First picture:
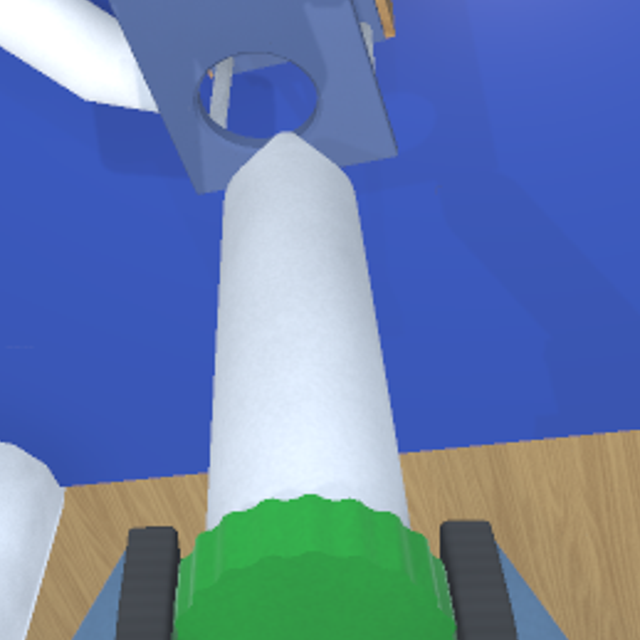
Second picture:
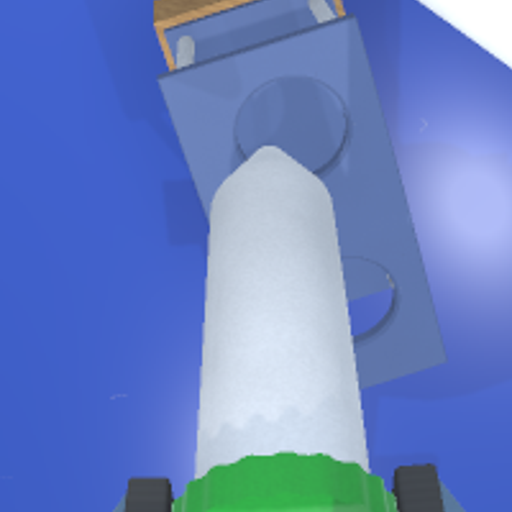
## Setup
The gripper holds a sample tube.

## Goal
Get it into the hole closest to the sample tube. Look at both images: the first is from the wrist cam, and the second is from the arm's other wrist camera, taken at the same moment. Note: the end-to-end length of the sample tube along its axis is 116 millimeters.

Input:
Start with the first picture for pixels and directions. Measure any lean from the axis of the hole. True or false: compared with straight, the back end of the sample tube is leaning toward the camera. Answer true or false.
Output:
true
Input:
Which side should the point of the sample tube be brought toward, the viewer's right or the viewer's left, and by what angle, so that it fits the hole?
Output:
The viewer's right, 2°
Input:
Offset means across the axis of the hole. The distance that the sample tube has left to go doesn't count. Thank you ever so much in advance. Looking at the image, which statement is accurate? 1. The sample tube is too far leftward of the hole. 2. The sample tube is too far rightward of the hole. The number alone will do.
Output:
2
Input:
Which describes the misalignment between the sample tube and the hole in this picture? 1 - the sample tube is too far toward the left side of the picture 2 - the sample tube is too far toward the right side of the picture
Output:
2
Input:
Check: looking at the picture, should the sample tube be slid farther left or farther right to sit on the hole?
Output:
Farther left
